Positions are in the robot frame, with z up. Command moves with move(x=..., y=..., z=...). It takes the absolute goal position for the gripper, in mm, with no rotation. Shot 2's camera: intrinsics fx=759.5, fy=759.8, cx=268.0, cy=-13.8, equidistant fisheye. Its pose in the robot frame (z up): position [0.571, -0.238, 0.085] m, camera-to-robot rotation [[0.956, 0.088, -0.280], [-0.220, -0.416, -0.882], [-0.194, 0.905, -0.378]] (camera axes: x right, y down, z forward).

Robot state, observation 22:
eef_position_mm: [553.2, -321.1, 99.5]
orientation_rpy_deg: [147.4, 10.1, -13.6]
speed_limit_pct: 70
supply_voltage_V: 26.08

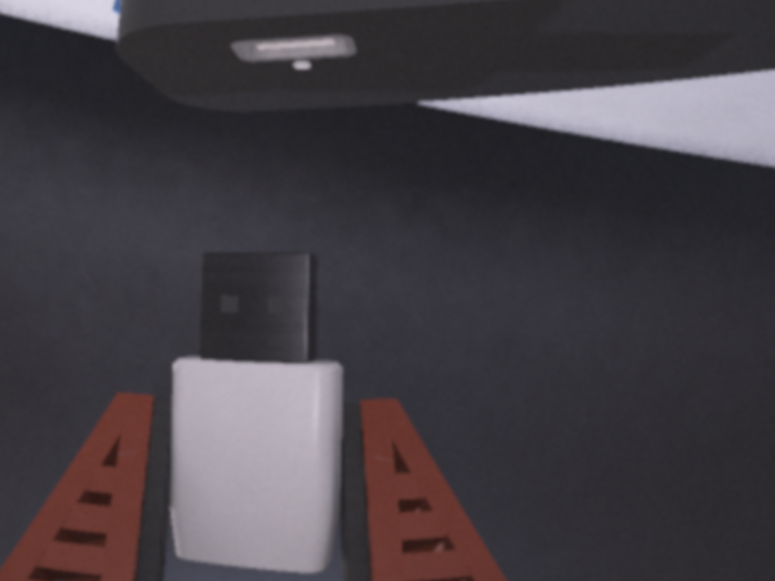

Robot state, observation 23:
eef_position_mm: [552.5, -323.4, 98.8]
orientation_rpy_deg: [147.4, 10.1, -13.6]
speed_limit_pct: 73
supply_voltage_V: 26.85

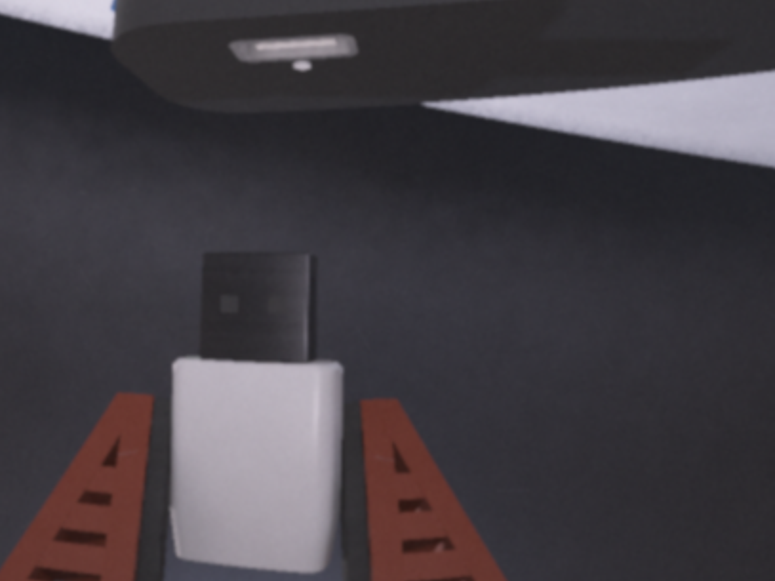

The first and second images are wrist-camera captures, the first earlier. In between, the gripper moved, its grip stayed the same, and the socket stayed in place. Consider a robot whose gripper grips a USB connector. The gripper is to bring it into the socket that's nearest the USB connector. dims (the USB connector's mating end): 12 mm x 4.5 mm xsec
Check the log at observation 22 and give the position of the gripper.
[553.2, -321.1, 99.5]

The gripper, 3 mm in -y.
move(x=552.5, y=-326.4, z=98.8)

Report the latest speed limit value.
73%
